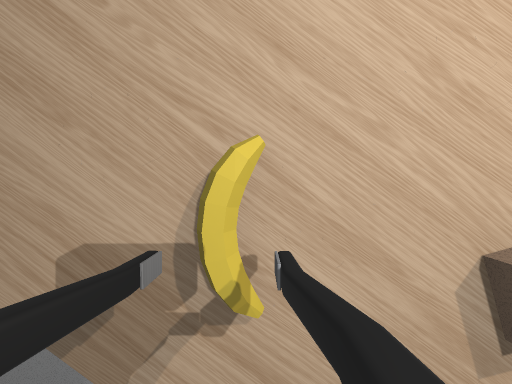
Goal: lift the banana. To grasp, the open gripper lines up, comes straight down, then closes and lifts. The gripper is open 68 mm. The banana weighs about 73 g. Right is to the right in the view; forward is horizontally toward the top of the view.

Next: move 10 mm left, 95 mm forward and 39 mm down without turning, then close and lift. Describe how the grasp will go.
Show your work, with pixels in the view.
Open fingertips: (171, 122) and (258, 122)
Their height above the table: 13 mm
Way in: clear.
Between the pads: nothing. They close 7 mm to the side of it.
Answer: The fingers miss it, and close on air.
